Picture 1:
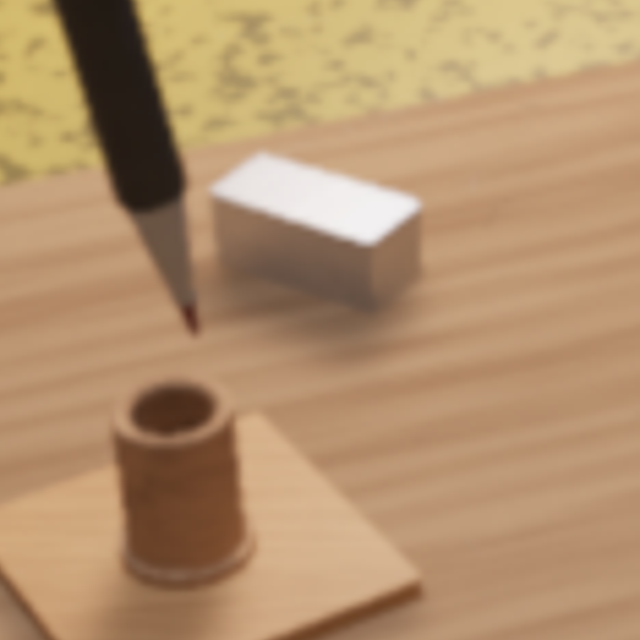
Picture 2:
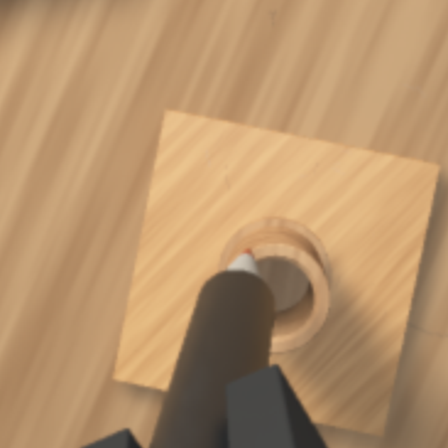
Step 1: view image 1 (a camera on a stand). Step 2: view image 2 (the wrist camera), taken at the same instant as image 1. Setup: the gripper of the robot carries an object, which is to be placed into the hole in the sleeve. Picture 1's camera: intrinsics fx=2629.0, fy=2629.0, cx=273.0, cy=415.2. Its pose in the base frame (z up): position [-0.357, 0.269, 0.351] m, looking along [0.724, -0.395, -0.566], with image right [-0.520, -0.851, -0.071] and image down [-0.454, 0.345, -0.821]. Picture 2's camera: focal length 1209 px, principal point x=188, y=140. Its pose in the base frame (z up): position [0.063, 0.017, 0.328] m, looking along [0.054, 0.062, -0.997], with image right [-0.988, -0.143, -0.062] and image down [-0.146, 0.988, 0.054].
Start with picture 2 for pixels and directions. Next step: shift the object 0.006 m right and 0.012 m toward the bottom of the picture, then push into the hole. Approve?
Not yet. Swing the object's back end 3.1° right and 8.8° toward the top of the picture, pivoting on its leading end. Then make that move, and push it straight in.
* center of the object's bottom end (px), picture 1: x=195, y=335
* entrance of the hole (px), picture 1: x=171, y=408
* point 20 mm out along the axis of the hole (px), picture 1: x=162, y=327
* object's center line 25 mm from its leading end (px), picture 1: x=166, y=239
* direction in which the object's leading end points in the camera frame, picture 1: [0.22, 0.77, 0.60]
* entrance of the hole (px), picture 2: x=275, y=298
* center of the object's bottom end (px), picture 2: x=248, y=251
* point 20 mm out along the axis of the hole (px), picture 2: x=276, y=315
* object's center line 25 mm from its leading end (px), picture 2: x=240, y=287
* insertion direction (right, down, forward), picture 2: [0.06, -0.05, 1.00]
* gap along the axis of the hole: 0.009 m
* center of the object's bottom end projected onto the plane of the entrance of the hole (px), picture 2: x=249, y=246
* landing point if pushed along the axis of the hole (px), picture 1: x=199, y=372
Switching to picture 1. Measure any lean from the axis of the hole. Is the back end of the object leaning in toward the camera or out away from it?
toward
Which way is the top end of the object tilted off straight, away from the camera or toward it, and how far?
Toward the camera, 2.5 degrees
